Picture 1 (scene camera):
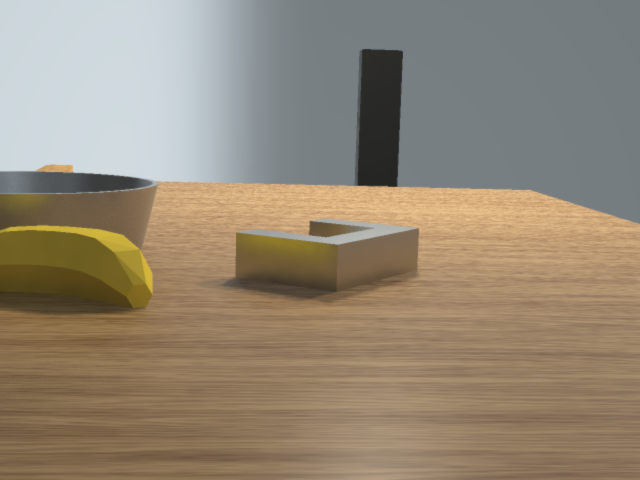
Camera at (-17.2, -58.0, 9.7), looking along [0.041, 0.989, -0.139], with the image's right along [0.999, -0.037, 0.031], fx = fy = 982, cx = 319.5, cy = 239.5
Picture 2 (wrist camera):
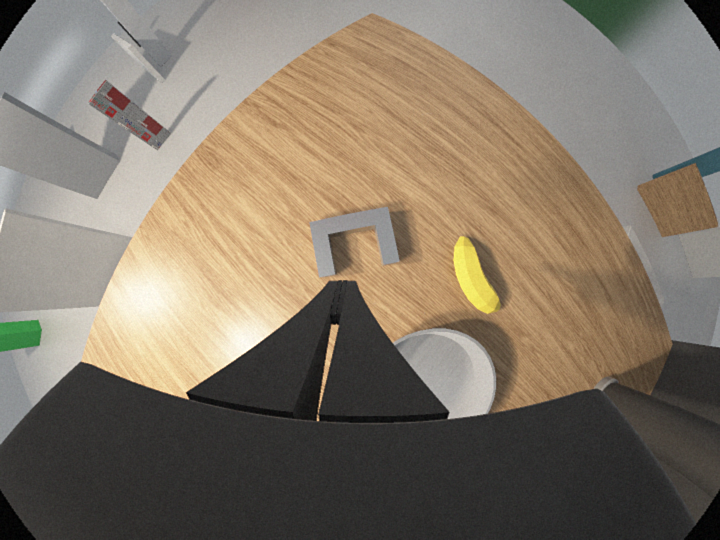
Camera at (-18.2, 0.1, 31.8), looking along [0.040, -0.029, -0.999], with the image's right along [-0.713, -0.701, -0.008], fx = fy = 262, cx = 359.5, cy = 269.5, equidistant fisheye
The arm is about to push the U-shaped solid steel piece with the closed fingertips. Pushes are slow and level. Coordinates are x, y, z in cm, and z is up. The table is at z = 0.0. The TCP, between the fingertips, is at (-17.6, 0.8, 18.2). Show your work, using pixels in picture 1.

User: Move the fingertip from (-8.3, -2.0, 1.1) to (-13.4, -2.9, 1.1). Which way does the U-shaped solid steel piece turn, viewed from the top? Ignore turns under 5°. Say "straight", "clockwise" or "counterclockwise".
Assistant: Center of mass: (340, 253)
Path: (433, 255) to (346, 255)
The line of the push goes through the center of mass.
The fingertip meets that side 45° from head-on, so it slides along it, and the force ends up right of the center of mass.
That turns it counterclockwise.
Answer: counterclockwise
